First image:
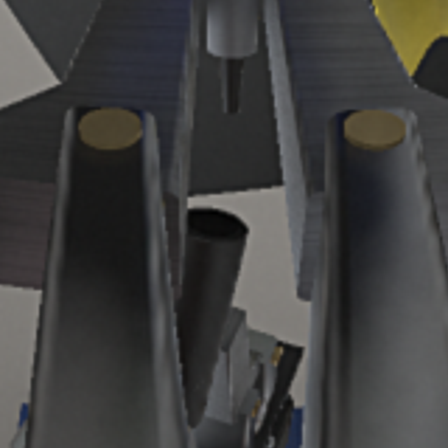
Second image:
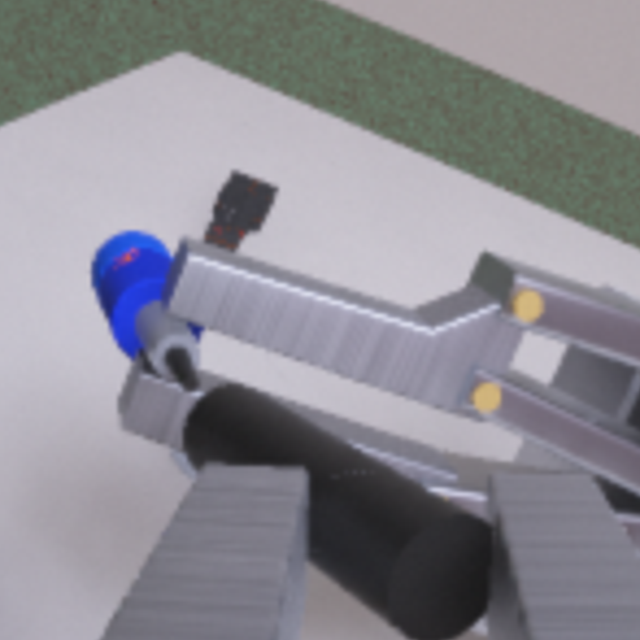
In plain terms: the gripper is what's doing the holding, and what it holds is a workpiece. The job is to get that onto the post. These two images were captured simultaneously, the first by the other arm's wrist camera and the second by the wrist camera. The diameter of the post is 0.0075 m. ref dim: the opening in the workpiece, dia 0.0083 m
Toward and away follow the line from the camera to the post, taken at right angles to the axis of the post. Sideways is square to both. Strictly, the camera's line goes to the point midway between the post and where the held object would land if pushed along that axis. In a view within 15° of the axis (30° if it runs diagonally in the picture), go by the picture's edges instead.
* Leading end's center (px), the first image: (212, 223)
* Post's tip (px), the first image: (230, 110)
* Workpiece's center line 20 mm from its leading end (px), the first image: (191, 320)
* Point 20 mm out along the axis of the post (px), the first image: (228, 220)
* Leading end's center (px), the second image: (229, 432)
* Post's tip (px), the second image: (190, 384)
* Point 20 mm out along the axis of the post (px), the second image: (225, 448)
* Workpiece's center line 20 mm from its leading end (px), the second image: (313, 490)
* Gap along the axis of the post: 21.3 mm
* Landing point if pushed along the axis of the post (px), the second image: (191, 365)
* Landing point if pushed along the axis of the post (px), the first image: (213, 107)

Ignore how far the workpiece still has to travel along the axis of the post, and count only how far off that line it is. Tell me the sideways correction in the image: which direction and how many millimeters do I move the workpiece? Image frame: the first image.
Right, 2.4 mm

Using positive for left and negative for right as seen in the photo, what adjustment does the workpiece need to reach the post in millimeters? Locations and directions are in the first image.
-2.4 mm

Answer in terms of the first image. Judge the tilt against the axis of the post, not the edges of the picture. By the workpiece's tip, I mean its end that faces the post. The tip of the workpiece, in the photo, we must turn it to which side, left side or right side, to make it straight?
left

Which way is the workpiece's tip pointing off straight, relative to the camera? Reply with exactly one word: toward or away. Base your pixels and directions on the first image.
away

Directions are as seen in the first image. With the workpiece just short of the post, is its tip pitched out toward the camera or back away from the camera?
Back away from the camera
